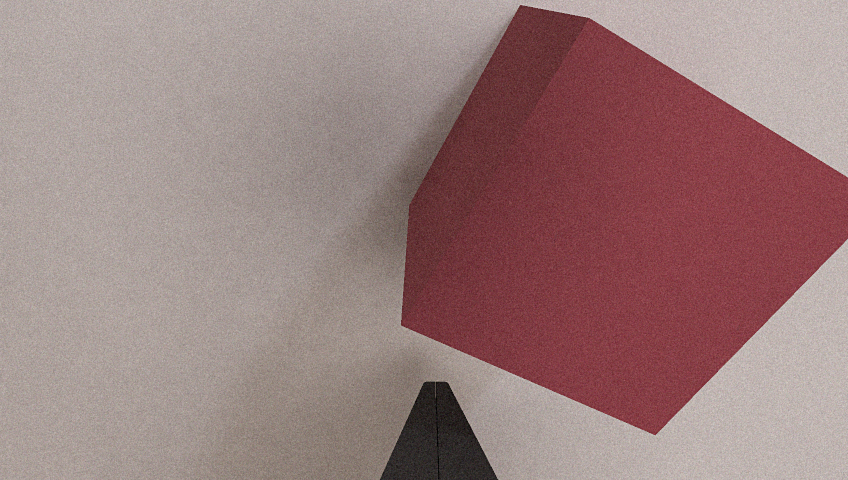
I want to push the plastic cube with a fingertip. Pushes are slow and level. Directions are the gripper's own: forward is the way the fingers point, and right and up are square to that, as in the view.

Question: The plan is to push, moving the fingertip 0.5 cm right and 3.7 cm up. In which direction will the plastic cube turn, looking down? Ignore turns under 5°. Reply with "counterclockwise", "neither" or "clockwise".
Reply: clockwise

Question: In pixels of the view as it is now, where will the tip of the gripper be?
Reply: (462, 233)

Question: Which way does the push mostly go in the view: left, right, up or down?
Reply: up

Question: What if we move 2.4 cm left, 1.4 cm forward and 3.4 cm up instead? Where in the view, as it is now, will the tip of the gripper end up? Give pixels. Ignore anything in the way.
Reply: (318, 220)

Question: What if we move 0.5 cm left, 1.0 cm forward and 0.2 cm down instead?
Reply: (411, 370)
